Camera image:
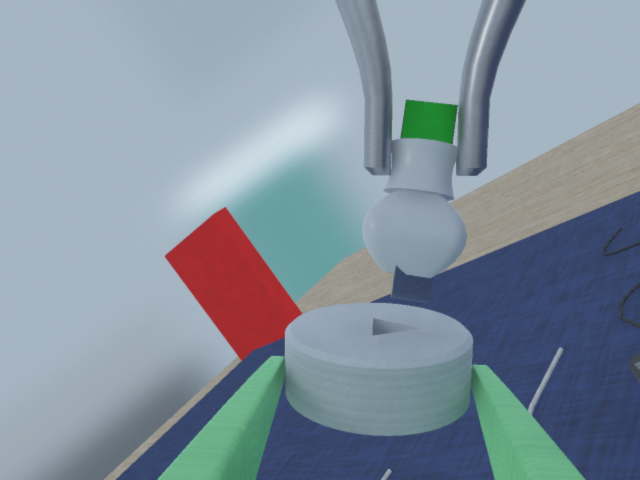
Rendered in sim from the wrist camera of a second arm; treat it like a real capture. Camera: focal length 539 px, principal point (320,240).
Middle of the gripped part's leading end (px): (403,299)
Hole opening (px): (388,327)
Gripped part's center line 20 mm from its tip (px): (415,218)
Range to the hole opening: 13.5 cm
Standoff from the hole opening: 7 mm
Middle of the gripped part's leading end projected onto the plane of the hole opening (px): (403,325)
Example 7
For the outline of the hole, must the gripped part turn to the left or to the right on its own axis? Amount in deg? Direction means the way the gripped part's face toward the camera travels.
Right, 1°
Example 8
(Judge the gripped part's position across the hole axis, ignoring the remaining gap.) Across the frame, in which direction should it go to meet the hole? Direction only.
left
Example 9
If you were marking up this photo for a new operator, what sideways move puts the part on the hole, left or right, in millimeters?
Left, 3 mm
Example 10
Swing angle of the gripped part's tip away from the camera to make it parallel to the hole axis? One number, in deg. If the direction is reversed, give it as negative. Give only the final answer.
15
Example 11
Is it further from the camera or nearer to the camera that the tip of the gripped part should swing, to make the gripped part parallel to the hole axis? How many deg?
Further, 15°
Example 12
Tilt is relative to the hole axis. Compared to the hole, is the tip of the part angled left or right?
Left.
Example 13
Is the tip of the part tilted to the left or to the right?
The tip is tilted to the left.
